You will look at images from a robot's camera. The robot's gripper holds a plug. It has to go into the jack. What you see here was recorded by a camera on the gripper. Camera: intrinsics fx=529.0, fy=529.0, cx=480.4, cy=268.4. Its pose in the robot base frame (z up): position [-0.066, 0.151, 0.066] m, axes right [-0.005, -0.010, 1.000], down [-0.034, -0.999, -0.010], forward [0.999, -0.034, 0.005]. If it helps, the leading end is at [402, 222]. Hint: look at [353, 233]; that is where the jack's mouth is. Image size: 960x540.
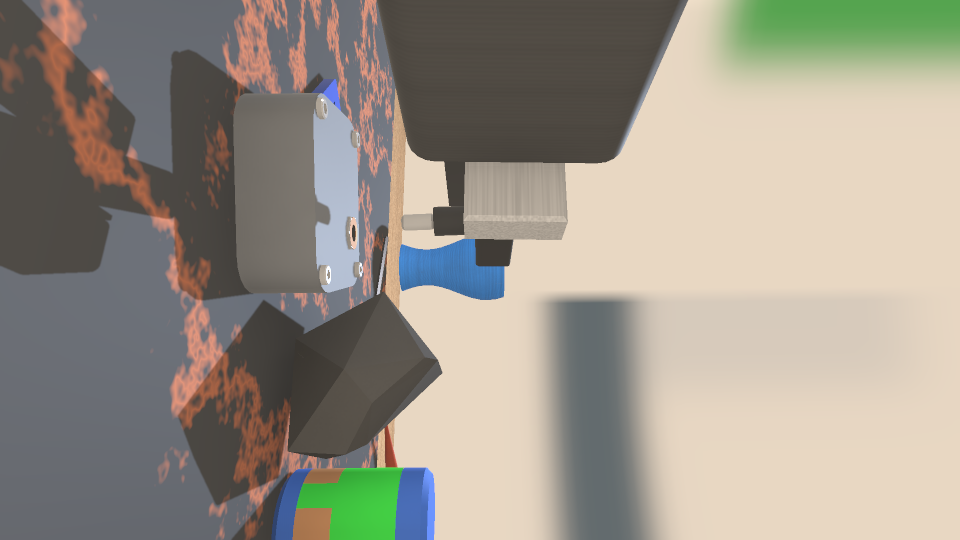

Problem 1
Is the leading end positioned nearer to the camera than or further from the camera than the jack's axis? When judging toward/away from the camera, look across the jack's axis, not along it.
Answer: nearer
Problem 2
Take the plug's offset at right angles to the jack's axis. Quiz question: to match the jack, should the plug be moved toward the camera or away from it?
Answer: Away from it
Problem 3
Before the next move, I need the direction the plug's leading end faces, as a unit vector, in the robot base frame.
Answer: [-0.01, -0.03, -1.00]
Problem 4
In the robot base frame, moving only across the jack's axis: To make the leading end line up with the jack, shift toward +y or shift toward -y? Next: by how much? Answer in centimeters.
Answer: 0.33 cm -y
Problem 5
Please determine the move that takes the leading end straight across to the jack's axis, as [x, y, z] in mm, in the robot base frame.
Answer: [2.4, -3.3, 0.0]
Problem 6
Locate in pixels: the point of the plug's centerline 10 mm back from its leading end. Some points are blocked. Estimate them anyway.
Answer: [431, 221]
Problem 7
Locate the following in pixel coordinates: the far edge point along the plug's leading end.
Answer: [402, 222]
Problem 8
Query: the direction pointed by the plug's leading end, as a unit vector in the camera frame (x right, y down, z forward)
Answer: [-1.00, 0.04, -0.01]
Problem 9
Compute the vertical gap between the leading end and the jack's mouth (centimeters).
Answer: 1.70
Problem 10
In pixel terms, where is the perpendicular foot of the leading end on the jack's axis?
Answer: [403, 232]
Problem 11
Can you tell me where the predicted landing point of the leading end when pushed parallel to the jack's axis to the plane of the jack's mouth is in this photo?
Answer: [351, 223]
